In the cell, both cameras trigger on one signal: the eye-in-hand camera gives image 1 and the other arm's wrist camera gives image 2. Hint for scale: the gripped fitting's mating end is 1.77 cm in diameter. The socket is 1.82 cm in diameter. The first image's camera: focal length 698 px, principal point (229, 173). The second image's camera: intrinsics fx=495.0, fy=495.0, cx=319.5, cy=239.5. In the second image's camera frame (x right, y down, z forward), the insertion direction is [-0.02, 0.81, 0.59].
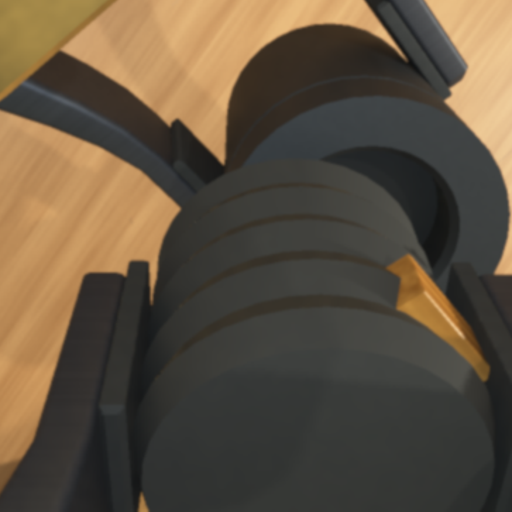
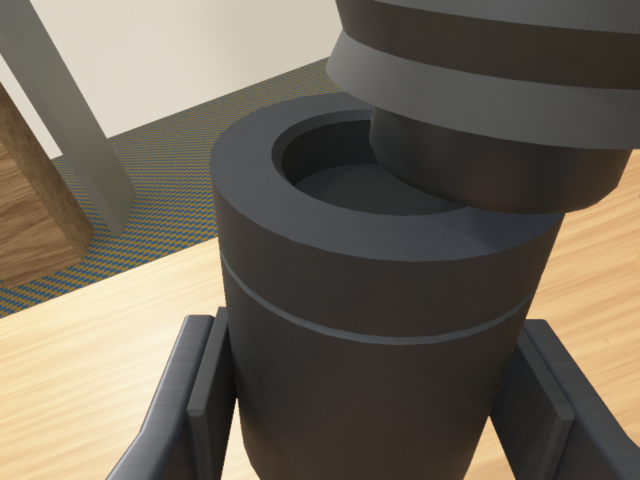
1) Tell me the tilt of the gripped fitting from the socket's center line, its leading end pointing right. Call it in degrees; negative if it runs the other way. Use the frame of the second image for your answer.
-1
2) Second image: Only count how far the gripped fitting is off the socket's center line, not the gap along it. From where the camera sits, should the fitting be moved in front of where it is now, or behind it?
behind
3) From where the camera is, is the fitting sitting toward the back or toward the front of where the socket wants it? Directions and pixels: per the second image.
front
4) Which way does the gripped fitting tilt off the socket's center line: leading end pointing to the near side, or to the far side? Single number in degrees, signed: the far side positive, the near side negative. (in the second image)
-4
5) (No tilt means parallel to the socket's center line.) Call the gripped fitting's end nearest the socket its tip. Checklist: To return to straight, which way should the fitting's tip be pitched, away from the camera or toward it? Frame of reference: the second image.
The tip should be pitched 4° away from the camera.
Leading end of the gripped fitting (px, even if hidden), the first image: (283, 242)
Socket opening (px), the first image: (364, 234)
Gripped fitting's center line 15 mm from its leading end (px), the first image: (297, 341)
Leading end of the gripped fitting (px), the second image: (485, 159)
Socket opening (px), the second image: (385, 152)
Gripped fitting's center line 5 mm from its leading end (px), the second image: (502, 92)
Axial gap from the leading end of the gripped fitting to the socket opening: 2.4 mm
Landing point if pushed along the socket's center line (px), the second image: (478, 187)
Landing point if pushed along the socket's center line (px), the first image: (281, 231)
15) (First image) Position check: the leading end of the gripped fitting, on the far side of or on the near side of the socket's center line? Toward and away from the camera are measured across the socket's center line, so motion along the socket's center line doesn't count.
Near side
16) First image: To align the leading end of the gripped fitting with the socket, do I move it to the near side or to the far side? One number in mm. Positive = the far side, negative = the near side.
2.5
